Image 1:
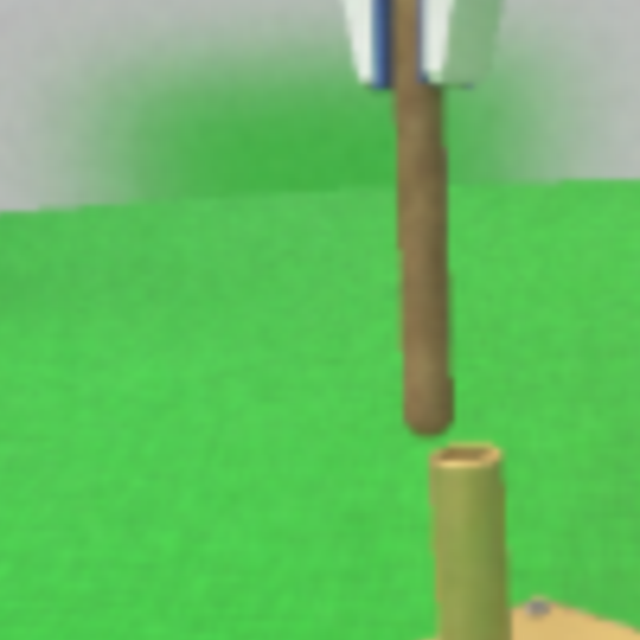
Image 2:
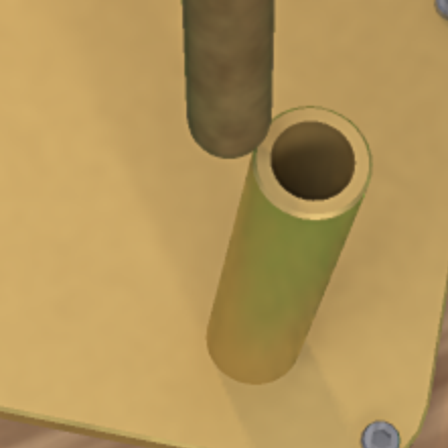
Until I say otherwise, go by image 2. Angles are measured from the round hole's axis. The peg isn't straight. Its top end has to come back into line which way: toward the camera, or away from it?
toward
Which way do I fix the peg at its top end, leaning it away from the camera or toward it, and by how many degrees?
Toward the camera, 7°
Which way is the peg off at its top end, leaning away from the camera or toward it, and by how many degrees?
Away from the camera, 7°
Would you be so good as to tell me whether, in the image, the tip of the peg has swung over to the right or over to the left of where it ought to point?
It has swung 8° over to the right.
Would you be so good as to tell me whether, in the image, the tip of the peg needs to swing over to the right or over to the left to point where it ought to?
It needs to swing 8° over to the left.
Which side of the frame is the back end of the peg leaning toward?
Left
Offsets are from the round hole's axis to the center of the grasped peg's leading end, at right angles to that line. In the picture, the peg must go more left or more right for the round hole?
More right
